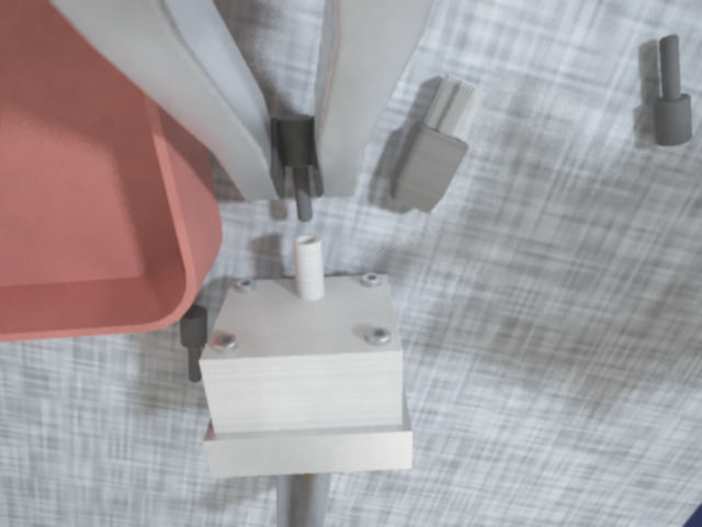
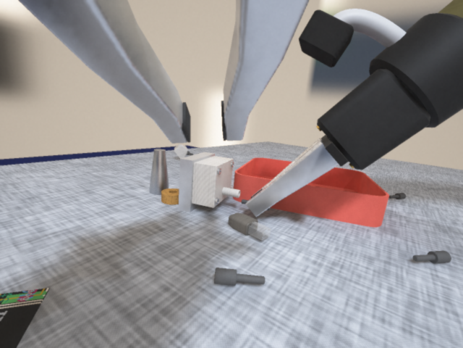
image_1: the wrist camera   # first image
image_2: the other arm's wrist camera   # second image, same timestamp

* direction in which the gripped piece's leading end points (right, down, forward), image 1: [0.05, 0.89, 0.46]

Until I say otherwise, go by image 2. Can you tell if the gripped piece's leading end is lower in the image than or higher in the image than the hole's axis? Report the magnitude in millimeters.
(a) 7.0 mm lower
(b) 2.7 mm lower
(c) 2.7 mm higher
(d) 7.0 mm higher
a

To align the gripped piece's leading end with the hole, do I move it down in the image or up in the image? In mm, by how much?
up, 7.0 mm
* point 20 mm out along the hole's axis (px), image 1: [300, 171]
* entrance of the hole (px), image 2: [239, 193]

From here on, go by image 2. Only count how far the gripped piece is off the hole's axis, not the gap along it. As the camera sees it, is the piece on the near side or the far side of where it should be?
the far side
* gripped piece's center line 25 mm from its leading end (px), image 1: [296, 135]
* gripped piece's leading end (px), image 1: [305, 219]
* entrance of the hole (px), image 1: [306, 239]
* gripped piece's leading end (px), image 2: [241, 201]
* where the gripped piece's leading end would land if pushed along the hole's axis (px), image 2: [238, 200]
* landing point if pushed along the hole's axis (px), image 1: [306, 229]
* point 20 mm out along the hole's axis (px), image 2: [258, 197]
